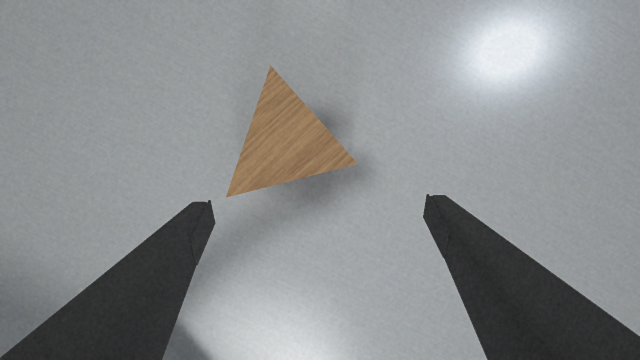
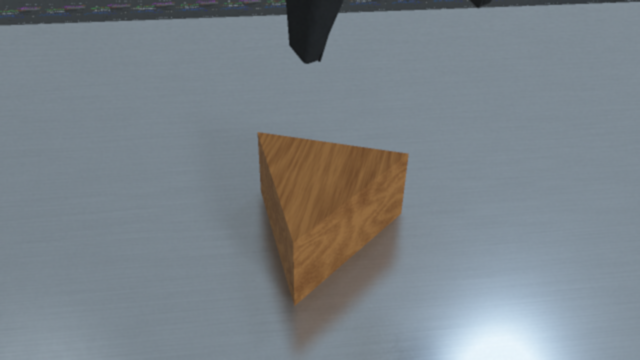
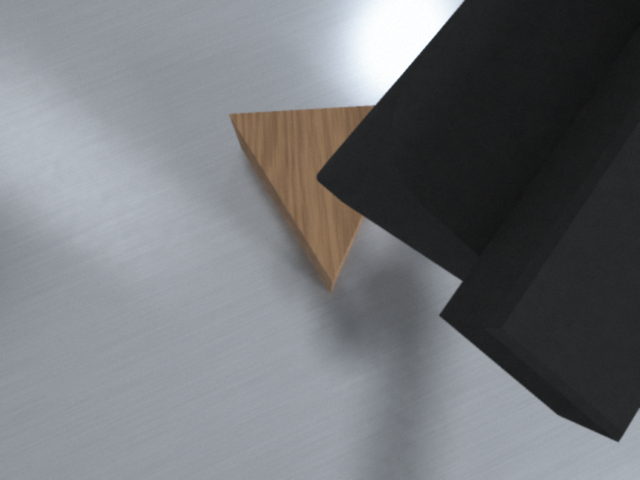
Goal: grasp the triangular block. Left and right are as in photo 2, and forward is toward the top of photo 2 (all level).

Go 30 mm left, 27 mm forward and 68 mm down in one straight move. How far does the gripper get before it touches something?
All the way
